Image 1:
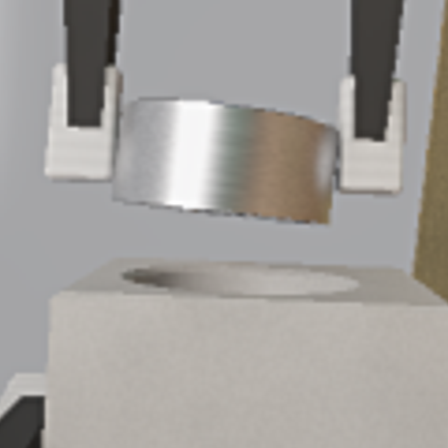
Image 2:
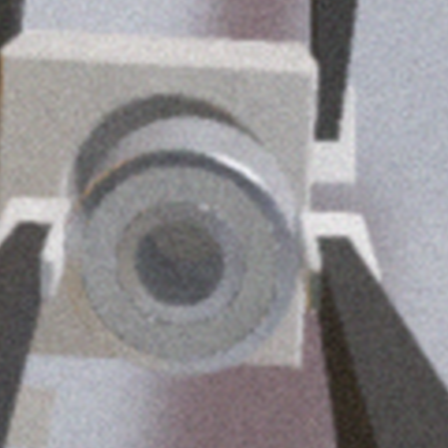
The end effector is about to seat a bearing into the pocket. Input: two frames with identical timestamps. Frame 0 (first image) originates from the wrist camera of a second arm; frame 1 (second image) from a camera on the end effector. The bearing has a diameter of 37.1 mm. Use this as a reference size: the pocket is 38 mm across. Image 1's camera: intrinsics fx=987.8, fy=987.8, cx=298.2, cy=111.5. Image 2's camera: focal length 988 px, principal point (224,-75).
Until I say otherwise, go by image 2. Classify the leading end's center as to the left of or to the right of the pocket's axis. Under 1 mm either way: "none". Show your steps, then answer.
Leading end at (188,222), pocket at (168,201)
Gap along the axis ≈ 10.8 mm
Pushed straight in, it lands at (189,202)
Its miss has a component of 21.6 px to the right
Scale that way ≈ 5.46 px/mm
Offset = 21.6 / 5.46 = 4.0 mm
Answer: Right
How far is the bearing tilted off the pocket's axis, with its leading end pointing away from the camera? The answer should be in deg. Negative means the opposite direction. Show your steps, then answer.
Leading end at (188,222)
10 mm back along its center line: (183,247)
If it were straight, that would be at (188,243)
The difference has a component of 4.5 px further from the camera
At about 6.09 px/mm, that's 4.5 / 6.09 = 0.7 mm
Its back end leans asin(0.7 / 10) = 4° that way, so its leading end points nearer to the camera
Answer: -4
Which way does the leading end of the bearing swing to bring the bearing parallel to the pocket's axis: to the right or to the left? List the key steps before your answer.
Leading end at (188,222)
10 mm back along its center line: (183,247)
If it were straight, that would be at (188,243)
The difference has a component of 4.4 px to the left
At about 6.16 px/mm, that's 4.4 / 6.16 = 0.7 mm
Its back end leans asin(0.7 / 10) = 4° that way, so its leading end points to the right
Answer: Left
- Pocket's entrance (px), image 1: (241,278)
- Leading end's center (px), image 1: (220,213)
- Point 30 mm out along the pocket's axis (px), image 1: (249,100)
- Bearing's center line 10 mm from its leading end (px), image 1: (227,154)
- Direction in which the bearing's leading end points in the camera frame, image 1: [-0.11, 0.98, -0.13]
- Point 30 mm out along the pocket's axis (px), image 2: (161,262)
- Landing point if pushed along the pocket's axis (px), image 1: (217,277)
